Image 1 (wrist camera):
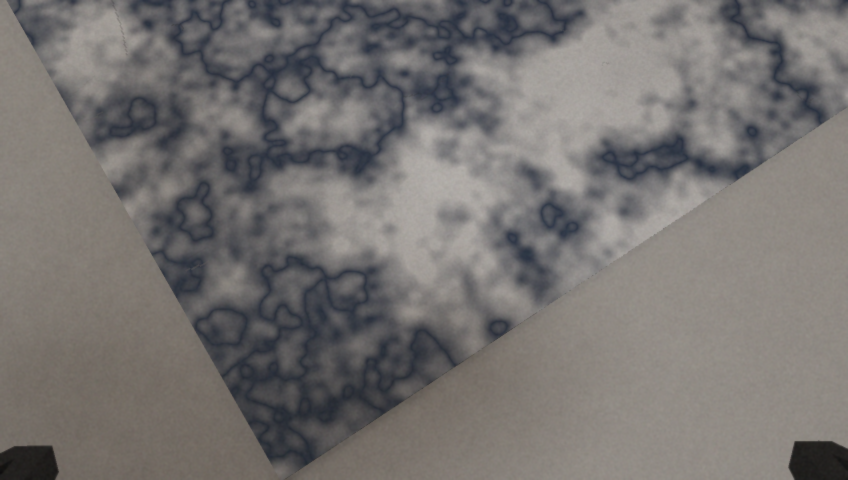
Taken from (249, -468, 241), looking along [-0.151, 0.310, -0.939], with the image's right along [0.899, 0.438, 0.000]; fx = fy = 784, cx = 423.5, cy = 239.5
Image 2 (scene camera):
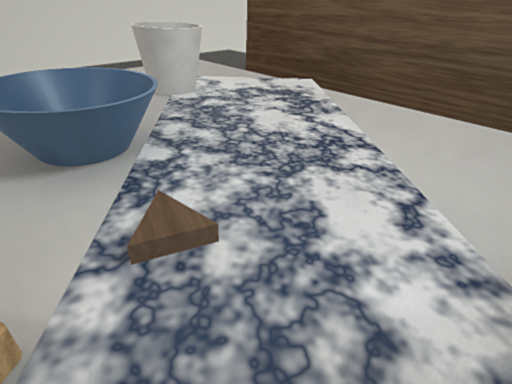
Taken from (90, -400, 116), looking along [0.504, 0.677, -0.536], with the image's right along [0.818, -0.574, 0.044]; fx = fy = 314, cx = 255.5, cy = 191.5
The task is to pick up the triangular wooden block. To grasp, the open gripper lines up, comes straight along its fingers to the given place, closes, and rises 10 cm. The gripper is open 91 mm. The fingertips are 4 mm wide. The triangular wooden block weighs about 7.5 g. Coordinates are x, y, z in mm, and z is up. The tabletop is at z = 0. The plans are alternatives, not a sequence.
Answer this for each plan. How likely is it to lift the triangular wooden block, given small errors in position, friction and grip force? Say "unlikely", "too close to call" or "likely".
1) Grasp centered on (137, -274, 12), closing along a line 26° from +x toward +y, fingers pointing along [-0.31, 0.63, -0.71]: unlikely
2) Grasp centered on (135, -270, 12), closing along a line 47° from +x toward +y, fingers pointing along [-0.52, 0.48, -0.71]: unlikely
